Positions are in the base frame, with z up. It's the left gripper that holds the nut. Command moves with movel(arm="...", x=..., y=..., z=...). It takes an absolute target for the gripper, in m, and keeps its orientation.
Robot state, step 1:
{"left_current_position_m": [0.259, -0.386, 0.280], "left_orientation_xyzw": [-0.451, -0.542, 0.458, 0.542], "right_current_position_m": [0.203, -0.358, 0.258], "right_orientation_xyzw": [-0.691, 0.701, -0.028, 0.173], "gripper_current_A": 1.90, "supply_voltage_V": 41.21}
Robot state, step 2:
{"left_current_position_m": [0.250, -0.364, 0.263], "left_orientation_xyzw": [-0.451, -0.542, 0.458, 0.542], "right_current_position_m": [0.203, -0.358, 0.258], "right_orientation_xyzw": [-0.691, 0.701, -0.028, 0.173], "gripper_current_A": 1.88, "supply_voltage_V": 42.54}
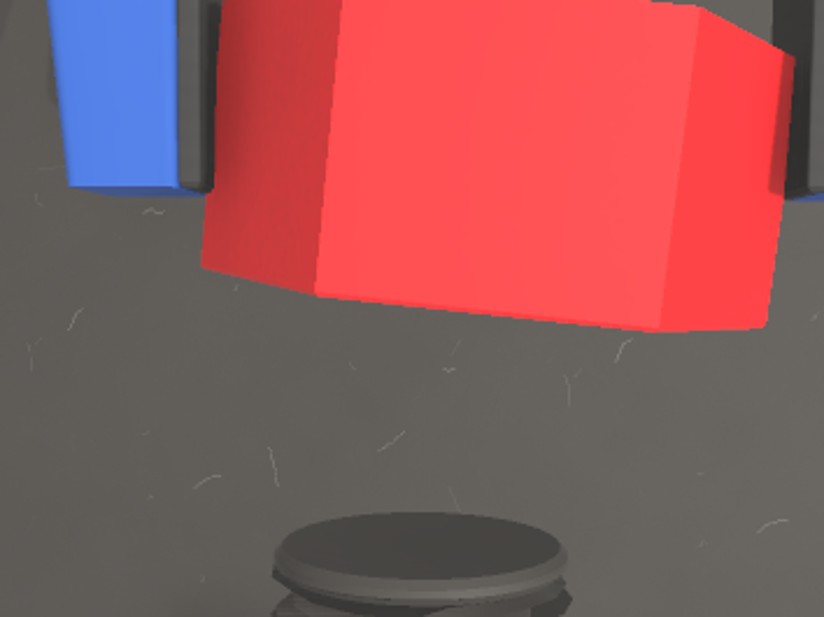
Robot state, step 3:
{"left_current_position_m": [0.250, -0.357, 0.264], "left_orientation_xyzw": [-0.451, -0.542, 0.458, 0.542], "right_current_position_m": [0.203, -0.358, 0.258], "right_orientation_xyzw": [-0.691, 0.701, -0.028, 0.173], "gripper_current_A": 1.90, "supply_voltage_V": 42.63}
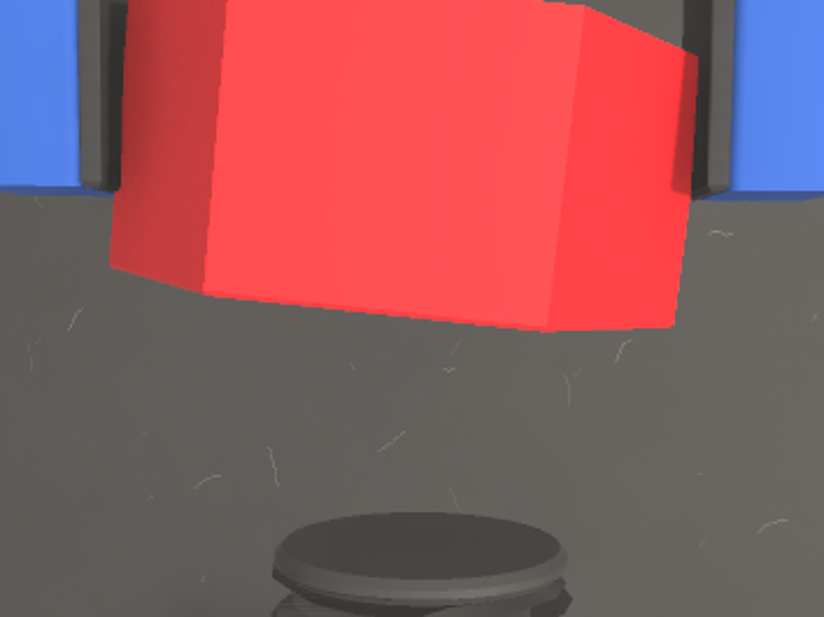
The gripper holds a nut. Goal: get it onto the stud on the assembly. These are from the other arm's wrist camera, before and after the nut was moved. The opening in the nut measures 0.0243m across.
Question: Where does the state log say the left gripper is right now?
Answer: [0.250, -0.357, 0.264]
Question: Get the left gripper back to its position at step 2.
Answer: movel(arm="left", x=0.250, y=-0.364, z=0.263)
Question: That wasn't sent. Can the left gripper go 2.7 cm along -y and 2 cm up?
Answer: movel(arm="left", x=0.250, y=-0.384, z=0.284)
